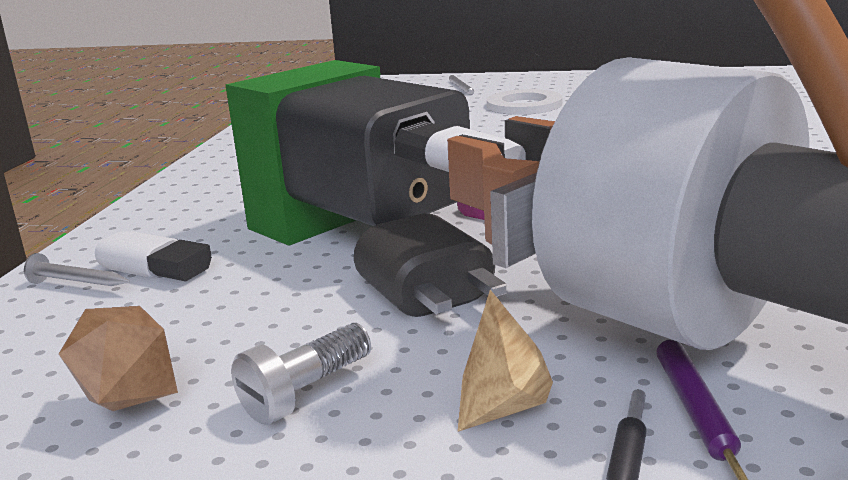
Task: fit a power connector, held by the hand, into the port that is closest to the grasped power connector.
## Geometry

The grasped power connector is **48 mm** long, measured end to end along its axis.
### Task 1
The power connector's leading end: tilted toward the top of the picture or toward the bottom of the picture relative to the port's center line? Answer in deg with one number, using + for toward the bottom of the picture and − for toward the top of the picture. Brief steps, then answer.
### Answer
Leading end at (412, 137)
10 mm back along its center line: (430, 142)
If it were straight, that would be at (430, 141)
The difference has a component of 1.2 px toward the bottom of the picture
At about 2.62 px/mm, that's 1.2 / 2.62 = 0.5 mm
Its rear end leans asin(0.5 / 10) = 3° that way, so its leading end points toward the top of the picture
So: -3
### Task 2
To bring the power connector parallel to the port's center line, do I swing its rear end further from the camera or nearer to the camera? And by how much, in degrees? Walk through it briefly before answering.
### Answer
Leading end at (412, 137)
10 mm back along its center line: (430, 142)
If it were straight, that would be at (430, 141)
The difference has a component of 0.9 px further from the camera
At about 1.82 px/mm, that's 0.9 / 1.82 = 0.5 mm
Its rear end leans asin(0.5 / 10) = 3° that way, so its leading end points nearer to the camera
So: 3 degrees nearer
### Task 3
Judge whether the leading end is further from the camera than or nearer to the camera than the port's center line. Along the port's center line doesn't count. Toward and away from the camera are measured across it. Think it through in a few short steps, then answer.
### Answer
Leading end at (412, 137), port at (414, 131)
Gap along the axis ≈ 2.2 mm
Pushed straight in, it lands at (408, 136)
Its miss has a component of 4.5 px nearer to the camera
Scale that way ≈ 1.82 px/mm
Offset = 4.5 / 1.82 = 2.5 mm
So: nearer
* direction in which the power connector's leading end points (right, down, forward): [-0.71, -0.28, 0.64]
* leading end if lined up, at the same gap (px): (418, 132)
